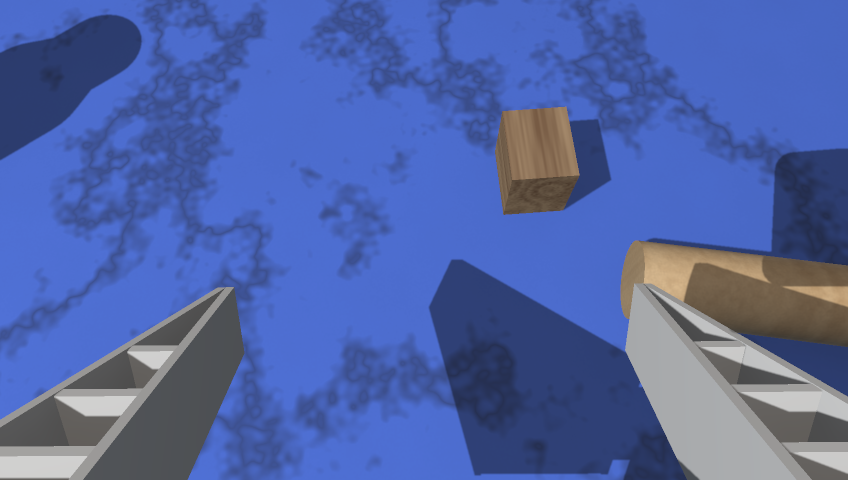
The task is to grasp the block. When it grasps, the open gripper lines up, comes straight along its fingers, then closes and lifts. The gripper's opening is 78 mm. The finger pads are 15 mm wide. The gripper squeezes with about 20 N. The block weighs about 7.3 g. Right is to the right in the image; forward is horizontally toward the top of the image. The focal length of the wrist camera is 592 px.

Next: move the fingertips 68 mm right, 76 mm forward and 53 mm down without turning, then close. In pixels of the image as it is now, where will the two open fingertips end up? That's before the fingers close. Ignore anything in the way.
(520, 135) and (758, 132)

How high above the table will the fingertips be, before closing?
12 mm

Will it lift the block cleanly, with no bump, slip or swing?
No.
